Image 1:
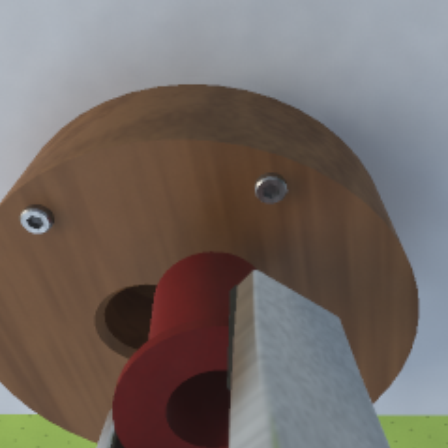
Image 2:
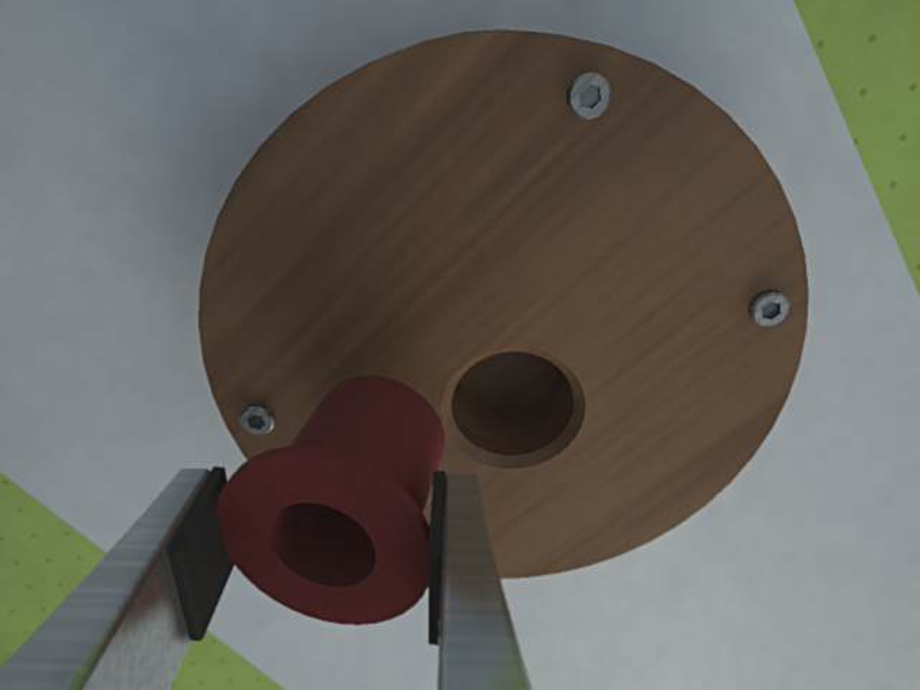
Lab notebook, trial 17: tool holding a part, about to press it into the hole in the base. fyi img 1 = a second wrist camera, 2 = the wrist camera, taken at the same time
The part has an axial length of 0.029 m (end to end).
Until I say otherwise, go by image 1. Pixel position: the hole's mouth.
(151, 326)

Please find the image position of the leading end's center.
(211, 301)

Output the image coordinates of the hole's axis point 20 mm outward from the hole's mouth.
(137, 398)

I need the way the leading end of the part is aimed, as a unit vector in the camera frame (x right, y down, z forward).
[-0.09, -0.35, 0.93]

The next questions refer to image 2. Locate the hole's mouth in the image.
(513, 411)

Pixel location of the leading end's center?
(380, 432)

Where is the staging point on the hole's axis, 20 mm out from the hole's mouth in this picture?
(521, 474)

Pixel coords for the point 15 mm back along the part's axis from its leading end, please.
(353, 485)

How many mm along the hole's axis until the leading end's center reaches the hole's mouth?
10 mm

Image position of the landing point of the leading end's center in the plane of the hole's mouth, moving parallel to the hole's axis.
(386, 403)

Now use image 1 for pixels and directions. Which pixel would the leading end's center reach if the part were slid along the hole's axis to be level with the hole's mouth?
(213, 268)

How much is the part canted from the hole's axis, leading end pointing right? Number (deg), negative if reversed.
-4

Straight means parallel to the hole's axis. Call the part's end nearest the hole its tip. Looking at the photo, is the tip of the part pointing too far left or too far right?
It's pointing too far left.

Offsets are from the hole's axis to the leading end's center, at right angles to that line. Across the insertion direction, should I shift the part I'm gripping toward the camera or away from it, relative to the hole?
I should shift it away from the camera.

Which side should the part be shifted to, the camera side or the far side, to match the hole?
The far side, 22 mm.

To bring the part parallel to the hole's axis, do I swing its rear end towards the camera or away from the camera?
Away

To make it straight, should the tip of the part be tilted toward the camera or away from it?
The tip should be tilted 10° toward the camera.
